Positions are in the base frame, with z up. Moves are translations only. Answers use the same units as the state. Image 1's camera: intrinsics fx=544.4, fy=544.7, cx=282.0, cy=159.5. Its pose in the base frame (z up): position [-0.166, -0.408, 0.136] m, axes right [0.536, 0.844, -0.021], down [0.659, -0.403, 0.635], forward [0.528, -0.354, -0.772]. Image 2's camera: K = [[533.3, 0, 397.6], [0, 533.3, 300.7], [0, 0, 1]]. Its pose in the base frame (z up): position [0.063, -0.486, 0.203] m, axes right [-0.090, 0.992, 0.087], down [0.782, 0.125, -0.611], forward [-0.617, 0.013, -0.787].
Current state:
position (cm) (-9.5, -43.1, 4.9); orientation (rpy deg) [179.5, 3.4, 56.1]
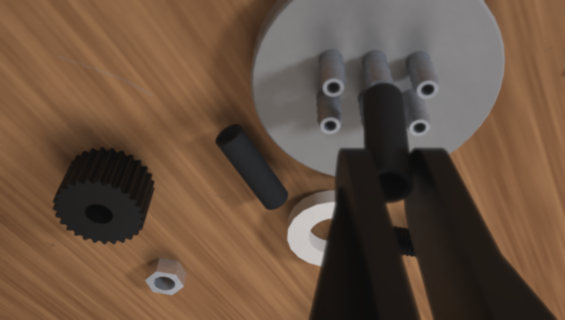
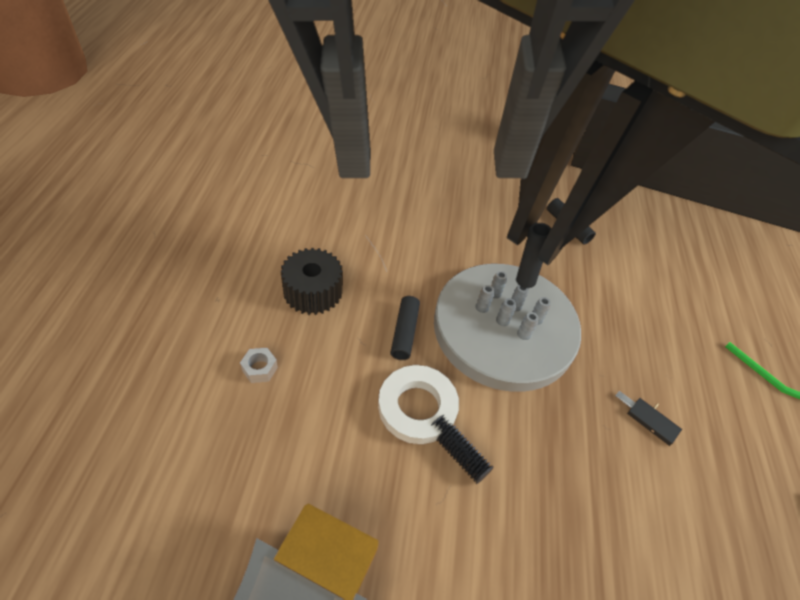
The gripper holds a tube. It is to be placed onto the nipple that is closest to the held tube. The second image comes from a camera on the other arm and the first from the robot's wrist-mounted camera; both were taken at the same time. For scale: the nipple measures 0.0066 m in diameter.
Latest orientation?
[179.5, 3.4, 56.1]
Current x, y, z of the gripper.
(-9.5, -43.1, 4.9)
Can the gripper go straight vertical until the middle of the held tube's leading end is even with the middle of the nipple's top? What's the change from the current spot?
(0.0, 0.0, -0.5)
